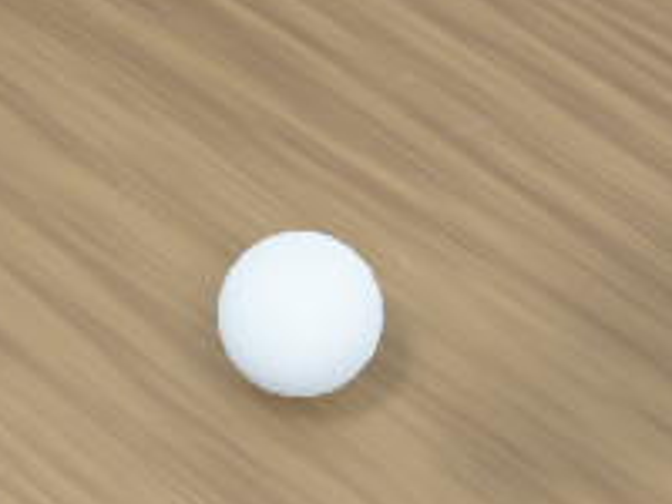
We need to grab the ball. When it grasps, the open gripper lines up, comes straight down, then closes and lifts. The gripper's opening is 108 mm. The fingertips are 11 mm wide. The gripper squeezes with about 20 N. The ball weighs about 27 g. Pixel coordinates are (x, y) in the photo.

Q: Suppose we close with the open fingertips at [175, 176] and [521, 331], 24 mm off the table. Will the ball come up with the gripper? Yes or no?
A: No
